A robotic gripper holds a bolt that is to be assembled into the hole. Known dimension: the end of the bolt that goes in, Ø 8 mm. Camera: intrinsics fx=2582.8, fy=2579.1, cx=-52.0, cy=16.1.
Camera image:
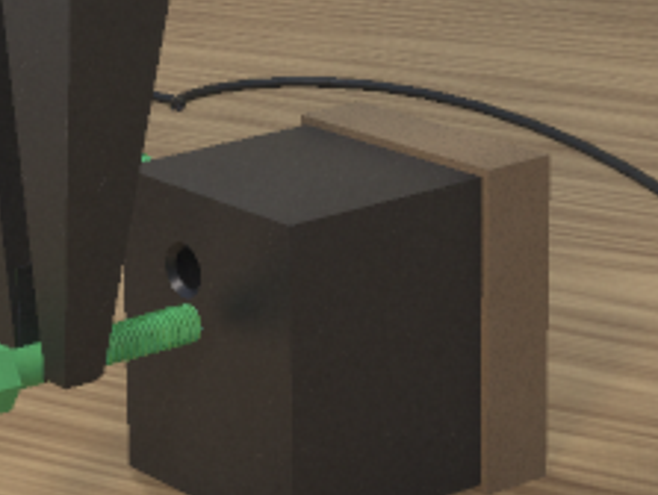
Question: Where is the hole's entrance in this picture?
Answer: (183, 270)
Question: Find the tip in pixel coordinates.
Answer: (190, 322)
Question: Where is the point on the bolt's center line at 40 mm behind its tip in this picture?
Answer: (25, 367)
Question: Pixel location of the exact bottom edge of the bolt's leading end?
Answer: (195, 341)
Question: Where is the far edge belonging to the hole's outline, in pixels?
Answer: (171, 273)
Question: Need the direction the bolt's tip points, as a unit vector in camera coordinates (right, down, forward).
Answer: [0.84, -0.15, 0.53]
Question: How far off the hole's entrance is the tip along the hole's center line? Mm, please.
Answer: 5.2 mm
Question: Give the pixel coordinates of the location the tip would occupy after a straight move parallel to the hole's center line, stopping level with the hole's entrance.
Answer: (210, 317)
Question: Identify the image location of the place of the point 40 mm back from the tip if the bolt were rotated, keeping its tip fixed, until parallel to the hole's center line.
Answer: (25, 367)
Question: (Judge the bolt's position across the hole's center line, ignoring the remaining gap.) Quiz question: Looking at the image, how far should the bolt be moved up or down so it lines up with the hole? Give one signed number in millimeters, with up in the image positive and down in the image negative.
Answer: +10.4 mm
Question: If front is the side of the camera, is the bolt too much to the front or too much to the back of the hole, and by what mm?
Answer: Too much to the front, 4.9 mm.
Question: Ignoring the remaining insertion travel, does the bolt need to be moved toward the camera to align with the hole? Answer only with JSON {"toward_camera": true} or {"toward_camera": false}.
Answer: {"toward_camera": false}
